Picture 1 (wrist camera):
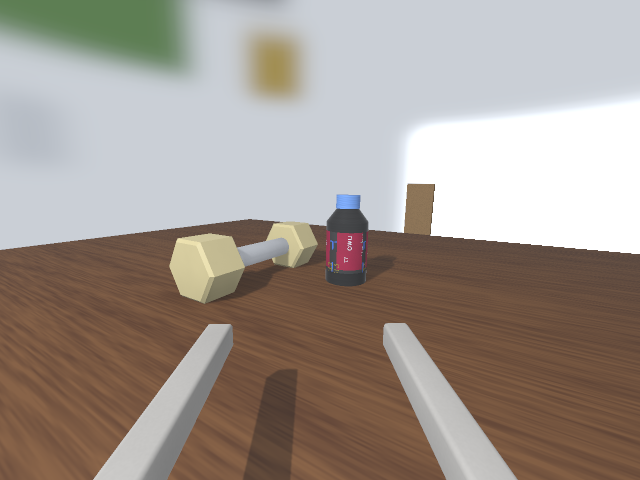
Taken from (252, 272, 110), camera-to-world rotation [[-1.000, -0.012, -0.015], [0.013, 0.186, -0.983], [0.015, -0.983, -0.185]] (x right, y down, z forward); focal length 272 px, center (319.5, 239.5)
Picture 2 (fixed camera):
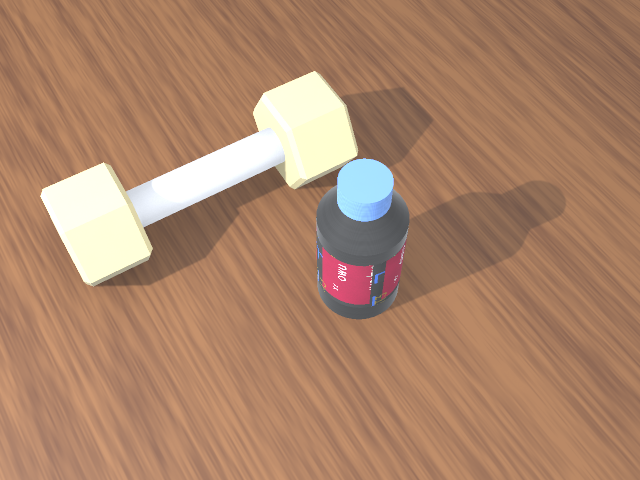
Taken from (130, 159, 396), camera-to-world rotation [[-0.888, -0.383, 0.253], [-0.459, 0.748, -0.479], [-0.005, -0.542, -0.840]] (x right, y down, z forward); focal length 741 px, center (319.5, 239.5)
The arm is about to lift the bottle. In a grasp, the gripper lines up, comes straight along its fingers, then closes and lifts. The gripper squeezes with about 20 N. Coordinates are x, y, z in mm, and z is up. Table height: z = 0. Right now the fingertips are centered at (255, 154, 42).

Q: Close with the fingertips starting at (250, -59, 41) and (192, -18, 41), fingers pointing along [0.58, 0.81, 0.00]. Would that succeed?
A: Yes.
